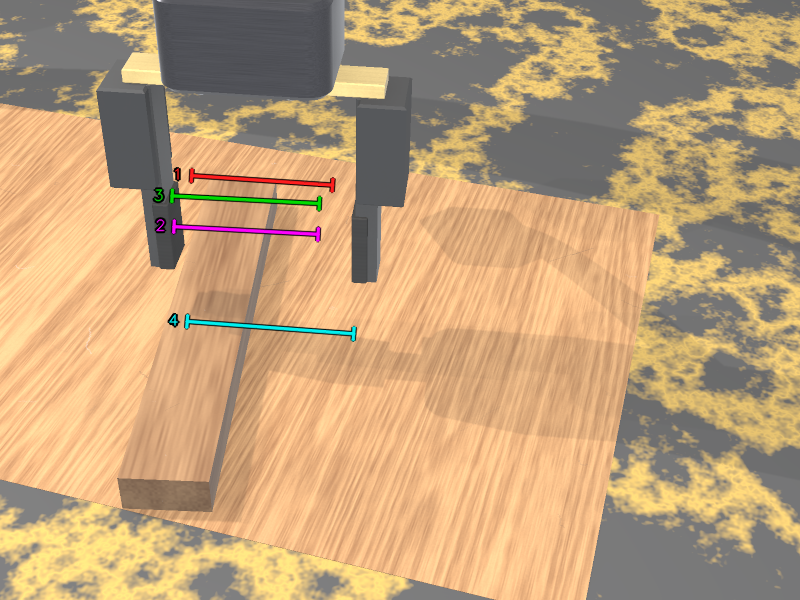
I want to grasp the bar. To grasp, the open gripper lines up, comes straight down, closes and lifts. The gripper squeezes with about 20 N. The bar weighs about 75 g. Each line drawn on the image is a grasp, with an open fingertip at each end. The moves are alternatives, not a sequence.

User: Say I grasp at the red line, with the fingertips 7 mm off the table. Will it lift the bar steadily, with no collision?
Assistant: No

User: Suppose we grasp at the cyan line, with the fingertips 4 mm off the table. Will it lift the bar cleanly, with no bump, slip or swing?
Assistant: No.

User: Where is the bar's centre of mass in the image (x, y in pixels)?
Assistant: (211, 318)
